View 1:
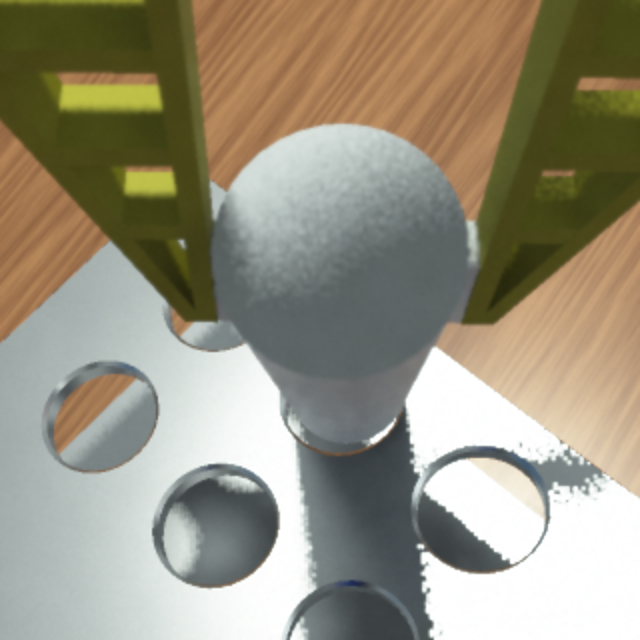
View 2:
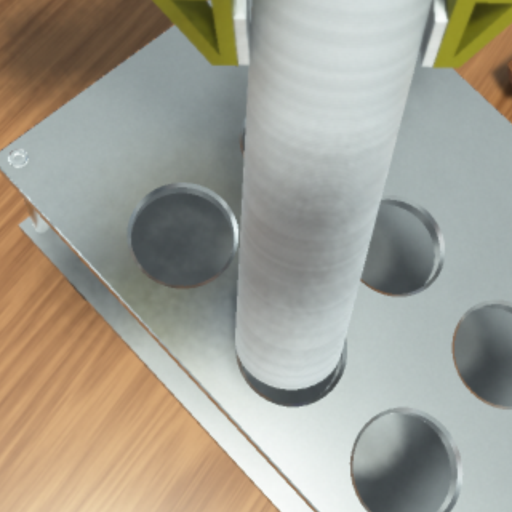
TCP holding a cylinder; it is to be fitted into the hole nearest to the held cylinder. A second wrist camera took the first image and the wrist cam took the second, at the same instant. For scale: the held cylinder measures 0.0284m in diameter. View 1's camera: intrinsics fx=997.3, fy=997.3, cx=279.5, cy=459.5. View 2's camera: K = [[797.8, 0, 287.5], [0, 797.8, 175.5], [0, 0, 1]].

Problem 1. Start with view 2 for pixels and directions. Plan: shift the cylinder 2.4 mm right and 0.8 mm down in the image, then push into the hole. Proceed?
No. Tilt the cylinder's back end 5° right and 19° down in the image, pivoting on its leading end. Then make that move, and slide it straight in.
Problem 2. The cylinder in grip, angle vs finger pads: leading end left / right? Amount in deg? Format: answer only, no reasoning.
Left, 4°
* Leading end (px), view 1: (347, 383)
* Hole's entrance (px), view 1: (341, 396)
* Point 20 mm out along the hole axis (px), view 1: (330, 358)
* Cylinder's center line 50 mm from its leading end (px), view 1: (345, 352)
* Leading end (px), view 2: (289, 339)
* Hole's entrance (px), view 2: (292, 347)
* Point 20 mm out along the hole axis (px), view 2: (306, 334)
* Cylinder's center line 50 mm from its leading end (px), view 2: (306, 223)
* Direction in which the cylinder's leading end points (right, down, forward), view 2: [-0.07, 0.66, 0.75]
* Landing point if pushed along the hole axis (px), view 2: (283, 344)
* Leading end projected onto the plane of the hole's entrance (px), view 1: (351, 398)
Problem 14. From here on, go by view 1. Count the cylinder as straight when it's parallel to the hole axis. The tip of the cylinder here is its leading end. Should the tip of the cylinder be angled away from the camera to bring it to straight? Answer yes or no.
no
